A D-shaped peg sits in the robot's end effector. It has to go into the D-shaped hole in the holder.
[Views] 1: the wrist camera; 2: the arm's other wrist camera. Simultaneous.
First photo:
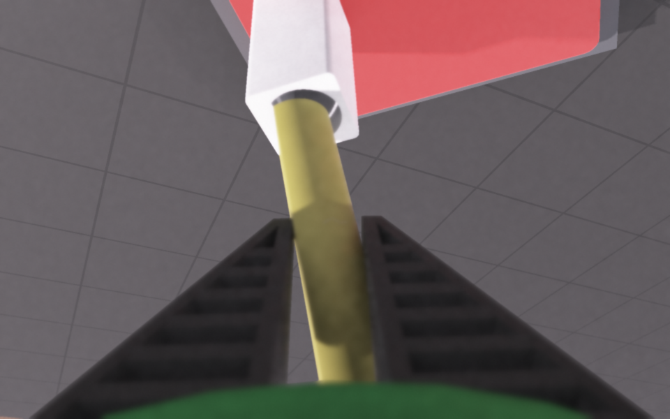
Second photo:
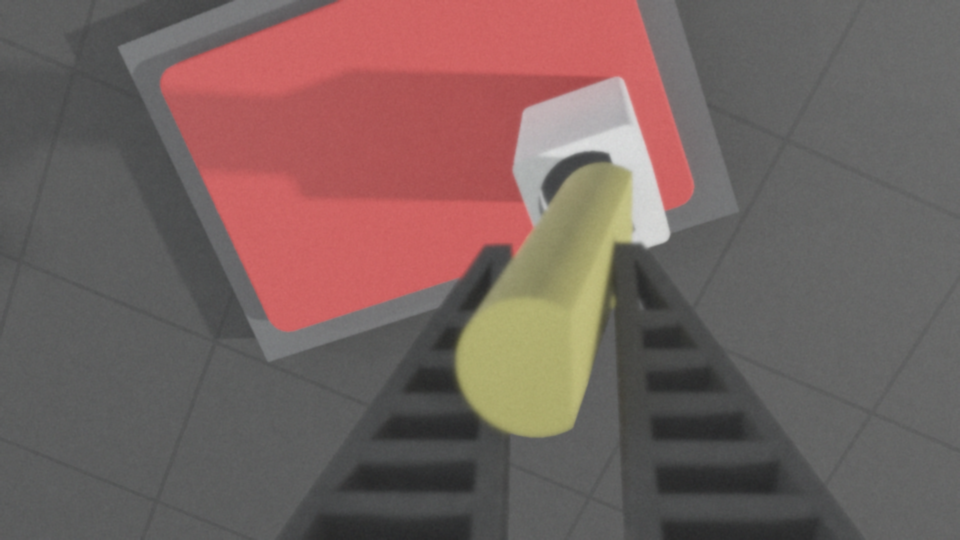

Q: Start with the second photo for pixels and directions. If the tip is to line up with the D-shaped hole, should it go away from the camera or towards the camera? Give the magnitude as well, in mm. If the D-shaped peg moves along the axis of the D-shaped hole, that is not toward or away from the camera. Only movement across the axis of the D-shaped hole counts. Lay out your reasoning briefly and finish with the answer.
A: The second photo: tip at [604, 210], D-shaped hole at [591, 202]
The first photo: tip at [295, 124], D-shaped hole at [304, 118]
Let g be the gap along the axis, d the offset away from the second photo's camera, and s the offset to the right in the second photo
s ≈ 1.7 mm
In the second photo it looks 1.3 mm out along the axis: 0.29 g + 0.96 d - 0.02 s = 1.3
In the first photo it looks 1.3 mm out along the axis: 0.69 g - 0.72 d + 0.09 s = 1.3
Solving: g = 2.4 mm, d = 0.7 mm
Answer: 0.7 mm towards
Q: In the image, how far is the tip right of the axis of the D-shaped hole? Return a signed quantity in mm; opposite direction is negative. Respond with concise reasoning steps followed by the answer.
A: Tip at [604, 210], D-shaped hole at [591, 202]
Gap along the axis ≈ 2.3 mm
Pushed straight in, it lands at [604, 205]
Its miss has a component of 11.9 px right
Scale that way ≈ 7.03 px/mm
Offset = 11.9 / 7.03 = 1.7 mm
Answer: 1.7
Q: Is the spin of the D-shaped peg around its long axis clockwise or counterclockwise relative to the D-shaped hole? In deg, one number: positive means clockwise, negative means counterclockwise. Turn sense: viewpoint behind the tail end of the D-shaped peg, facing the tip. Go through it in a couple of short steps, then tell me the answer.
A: Across its tip, its midline runs from [566, 209] to [643, 211]
Matched to the D-shaped hole, that would run from [568, 221] to [641, 199]
So it's rolled about 18° clockwise
Answer: 18
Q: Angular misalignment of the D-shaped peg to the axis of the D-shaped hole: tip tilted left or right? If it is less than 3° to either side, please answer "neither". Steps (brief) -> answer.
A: Tip at [604, 210]
50 mm back along its center line: [542, 341]
If it were straight, that would be at [620, 364]
The difference has a component of 75.4 px left
At about 10.23 px/mm, that's 75.4 / 10.23 = 7.4 mm
Its tail end leans asin(7.4 / 50) = 9° that way, so its tip points right
Answer: right
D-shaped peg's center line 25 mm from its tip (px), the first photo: [316, 228]
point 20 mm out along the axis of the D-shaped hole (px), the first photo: [304, 195]
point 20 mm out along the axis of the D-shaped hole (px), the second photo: [594, 248]
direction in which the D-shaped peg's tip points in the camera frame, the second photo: [0.23, -0.31, 0.92]
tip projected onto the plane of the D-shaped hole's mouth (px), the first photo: [295, 116]
